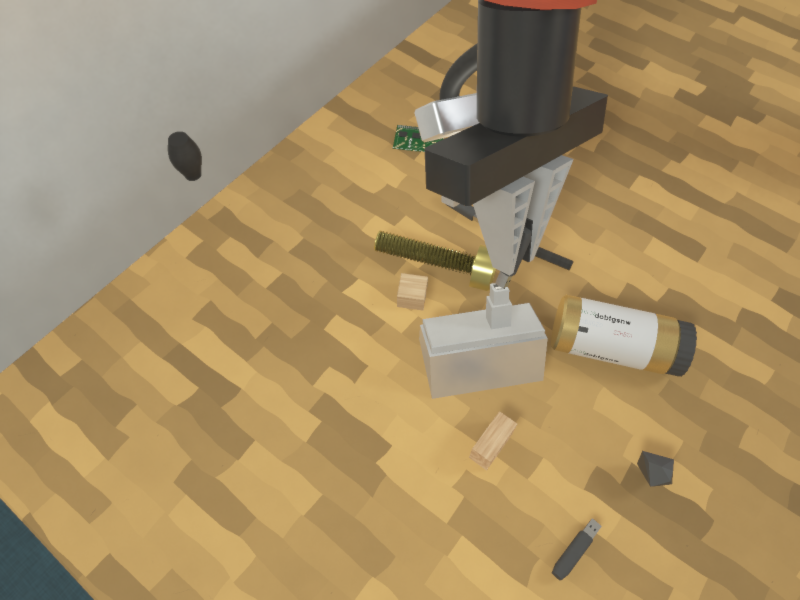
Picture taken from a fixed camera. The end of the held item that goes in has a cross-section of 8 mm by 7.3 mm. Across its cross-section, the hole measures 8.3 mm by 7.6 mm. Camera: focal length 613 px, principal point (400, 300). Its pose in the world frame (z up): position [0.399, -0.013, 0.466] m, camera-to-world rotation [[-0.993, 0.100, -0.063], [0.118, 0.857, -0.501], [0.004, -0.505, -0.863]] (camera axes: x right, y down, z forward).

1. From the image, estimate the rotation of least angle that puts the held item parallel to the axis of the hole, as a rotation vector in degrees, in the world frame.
[3, 16, 7]

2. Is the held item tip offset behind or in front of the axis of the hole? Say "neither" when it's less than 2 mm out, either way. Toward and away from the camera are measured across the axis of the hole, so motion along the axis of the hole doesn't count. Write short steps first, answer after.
Tip at (501, 284), hole at (499, 286)
Gap along the axis ≈ 7.1 mm
Pushed straight in, it lands at (501, 292)
Its miss has a component of 6.1 px toward the viewer
Scale that way ≈ 0.77 px/mm
Offset = 6.1 / 0.77 = 7.9 mm
Answer: in front

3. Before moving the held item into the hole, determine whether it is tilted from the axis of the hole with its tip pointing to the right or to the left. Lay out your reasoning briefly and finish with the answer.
Tip at (501, 284)
30 mm back along its center line: (516, 251)
If it were straight, that would be at (503, 250)
The difference has a component of 13.0 px to the right
At about 1.43 px/mm, that's 13.0 / 1.43 = 9.1 mm
Its rear end leans asin(9.1 / 30) = 18° that way, so its tip points to the left
Answer: left

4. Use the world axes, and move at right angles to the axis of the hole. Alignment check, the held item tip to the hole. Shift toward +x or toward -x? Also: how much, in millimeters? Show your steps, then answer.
Move to the right ≈ -1.7 mm, along [-0.97, 0.23, 0.12]
Move away from the viewer ≈ 7.8 mm, along [-0.26, -0.89, -0.38]
x: -1.7 × -0.97 + 7.8 × -0.26 = -0.4 mm
Answer: -x, 0.4 mm

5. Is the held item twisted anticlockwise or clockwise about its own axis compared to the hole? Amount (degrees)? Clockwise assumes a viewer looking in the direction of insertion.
Hard to tell from this view: somewhere between 27° anticlockwise and 65° anticlockwise. I'd look again from closer, or from another side.

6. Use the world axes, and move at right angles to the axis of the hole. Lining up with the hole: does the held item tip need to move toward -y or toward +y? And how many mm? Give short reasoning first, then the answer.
Move to the right ≈ -1.7 mm, along [-0.97, 0.23, 0.12]
Move away from the viewer ≈ 7.8 mm, along [-0.26, -0.89, -0.38]
y: -1.7 × 0.23 + 7.8 × -0.89 = -7.3 mm
Answer: -y, 7.3 mm
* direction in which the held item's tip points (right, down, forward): [-0.24, 0.77, 0.59]
